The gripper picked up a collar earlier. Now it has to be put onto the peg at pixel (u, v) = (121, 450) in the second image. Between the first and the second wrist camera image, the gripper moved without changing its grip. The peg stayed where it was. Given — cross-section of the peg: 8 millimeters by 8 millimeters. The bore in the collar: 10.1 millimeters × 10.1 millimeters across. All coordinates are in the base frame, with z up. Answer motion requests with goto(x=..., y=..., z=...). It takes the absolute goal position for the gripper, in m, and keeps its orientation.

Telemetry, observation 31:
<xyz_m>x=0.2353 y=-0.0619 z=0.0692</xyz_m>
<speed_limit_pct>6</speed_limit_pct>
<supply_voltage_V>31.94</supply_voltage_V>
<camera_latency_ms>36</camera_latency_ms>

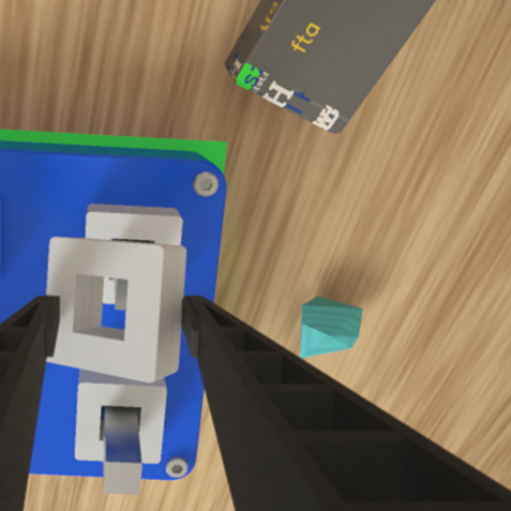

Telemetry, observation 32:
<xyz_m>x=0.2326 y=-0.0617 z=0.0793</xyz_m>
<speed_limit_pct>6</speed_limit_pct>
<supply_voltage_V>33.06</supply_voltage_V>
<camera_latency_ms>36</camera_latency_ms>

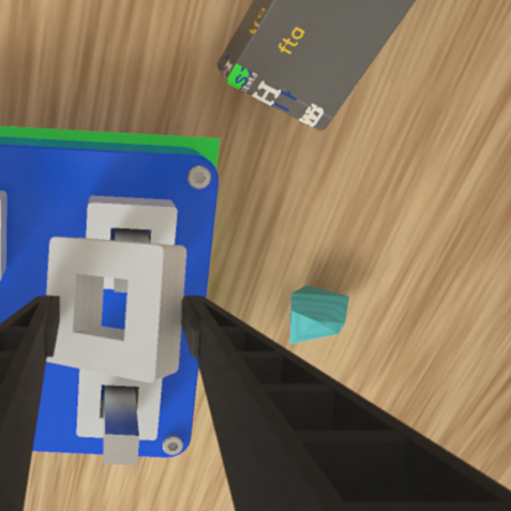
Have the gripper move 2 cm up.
goto(x=0.2326, y=-0.0617, z=0.0993)
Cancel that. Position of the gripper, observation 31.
x=0.2353 y=-0.0619 z=0.0692
